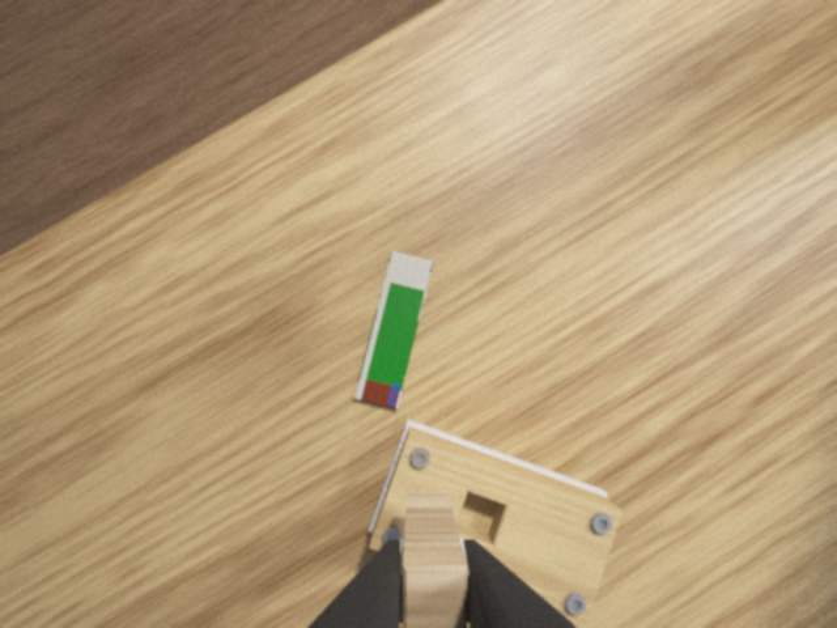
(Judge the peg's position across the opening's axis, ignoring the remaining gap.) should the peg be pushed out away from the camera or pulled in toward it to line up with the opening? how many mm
pushed out away from the camera, 10.1 mm
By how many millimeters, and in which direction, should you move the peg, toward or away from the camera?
10.1 mm away from the camera
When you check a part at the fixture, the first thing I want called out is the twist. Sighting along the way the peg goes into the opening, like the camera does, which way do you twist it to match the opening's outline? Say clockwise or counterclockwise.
clockwise
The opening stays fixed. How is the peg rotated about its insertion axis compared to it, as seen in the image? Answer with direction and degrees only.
counterclockwise 20 degrees
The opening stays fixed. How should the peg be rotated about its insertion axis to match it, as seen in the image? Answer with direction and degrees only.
clockwise 20 degrees
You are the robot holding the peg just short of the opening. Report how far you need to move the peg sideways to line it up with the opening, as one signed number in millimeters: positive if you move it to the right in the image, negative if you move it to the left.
+14.3 mm
